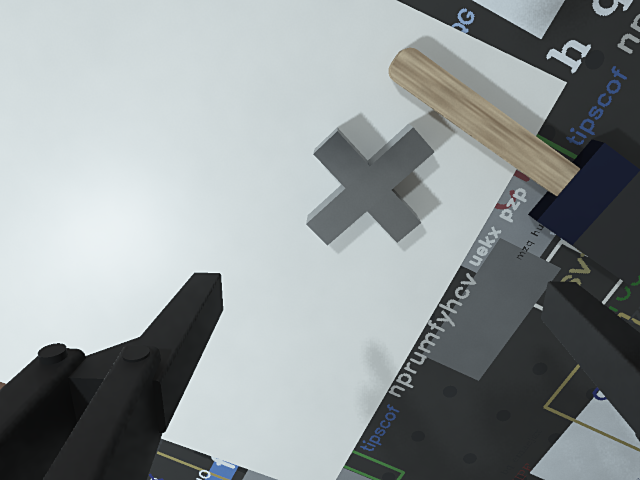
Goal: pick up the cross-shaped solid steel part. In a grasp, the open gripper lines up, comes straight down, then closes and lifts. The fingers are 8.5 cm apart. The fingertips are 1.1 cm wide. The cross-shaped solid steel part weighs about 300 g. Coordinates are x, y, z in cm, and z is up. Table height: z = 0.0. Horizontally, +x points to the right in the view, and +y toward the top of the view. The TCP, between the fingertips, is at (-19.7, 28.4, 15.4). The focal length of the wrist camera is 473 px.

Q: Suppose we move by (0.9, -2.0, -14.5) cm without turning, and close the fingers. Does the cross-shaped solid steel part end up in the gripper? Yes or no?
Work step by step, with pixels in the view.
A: Open fingertips: (297, 211) and (447, 214)
Their height above the table: 0.9 cm
Way in: clear.
The fingers overlap it by 0.9 cm from their tips.
Width at the pads: 6.2 cm
Once gripped, the pads press on it head-on.
Weight: about 300 g
Center of mass: (367, 185), 1.6 cm horizontally from the middle of where it's gripped
The pads can hold that.
Answer: Yes
